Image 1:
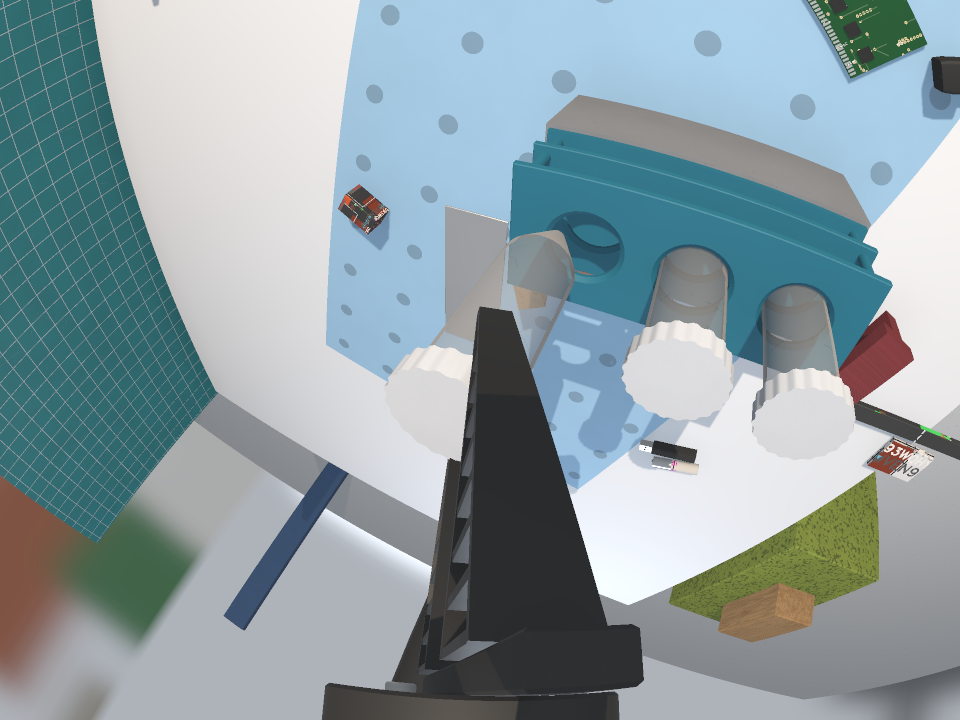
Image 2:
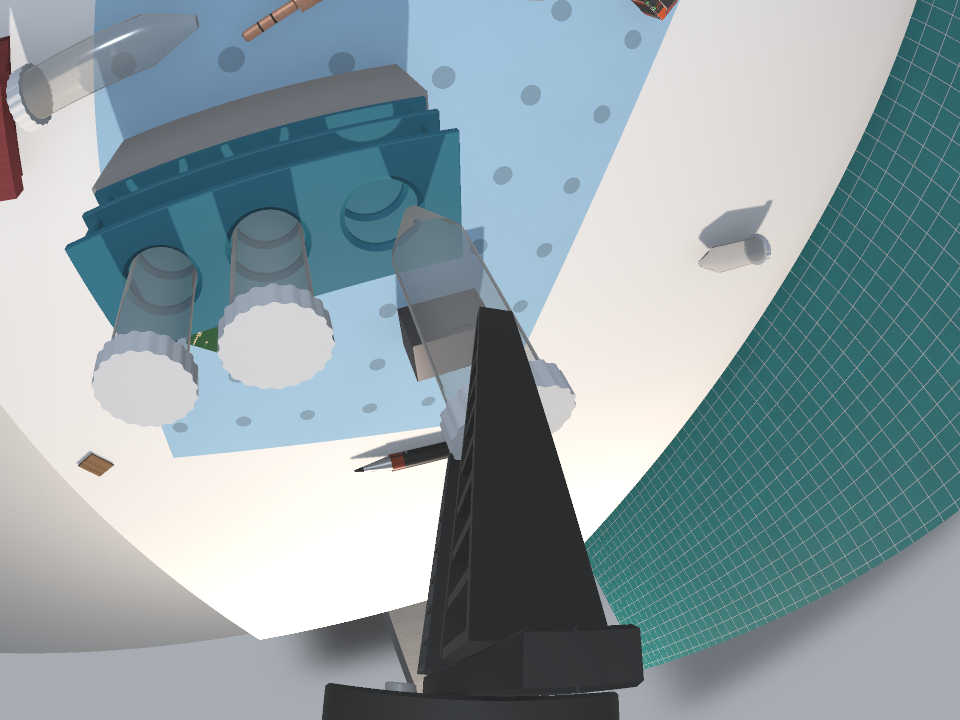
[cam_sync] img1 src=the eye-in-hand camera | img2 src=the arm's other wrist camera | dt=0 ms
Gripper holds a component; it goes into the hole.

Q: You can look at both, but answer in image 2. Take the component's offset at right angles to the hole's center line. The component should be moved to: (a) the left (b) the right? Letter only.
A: a
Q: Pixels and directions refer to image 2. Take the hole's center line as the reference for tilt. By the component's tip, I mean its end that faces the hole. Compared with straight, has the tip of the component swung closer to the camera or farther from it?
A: closer
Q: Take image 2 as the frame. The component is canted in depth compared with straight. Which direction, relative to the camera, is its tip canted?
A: Toward the camera
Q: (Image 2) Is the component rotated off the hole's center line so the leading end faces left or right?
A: right
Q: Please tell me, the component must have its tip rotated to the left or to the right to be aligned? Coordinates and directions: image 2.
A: To the left.
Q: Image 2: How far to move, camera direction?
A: 5.0 mm toward the camera.
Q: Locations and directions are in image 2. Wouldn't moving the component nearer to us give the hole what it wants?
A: Yes
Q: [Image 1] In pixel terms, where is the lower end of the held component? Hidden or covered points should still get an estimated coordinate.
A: [556, 237]
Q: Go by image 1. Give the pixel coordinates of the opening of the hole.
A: [583, 248]
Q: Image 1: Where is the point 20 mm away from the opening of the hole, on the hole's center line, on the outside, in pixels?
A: [569, 276]
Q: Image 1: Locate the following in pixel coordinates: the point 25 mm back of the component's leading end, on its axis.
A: [536, 269]
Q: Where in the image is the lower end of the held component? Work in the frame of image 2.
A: [412, 213]
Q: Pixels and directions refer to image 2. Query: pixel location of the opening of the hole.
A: [383, 215]
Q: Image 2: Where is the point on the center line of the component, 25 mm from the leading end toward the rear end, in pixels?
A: [431, 251]
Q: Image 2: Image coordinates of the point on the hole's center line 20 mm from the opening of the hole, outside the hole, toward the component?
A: [395, 243]
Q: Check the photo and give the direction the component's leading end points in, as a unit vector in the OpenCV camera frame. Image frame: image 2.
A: [-0.35, -0.75, 0.56]
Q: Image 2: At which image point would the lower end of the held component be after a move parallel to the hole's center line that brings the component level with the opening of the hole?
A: [412, 212]
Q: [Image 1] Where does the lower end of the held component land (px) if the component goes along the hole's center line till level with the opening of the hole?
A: [556, 237]
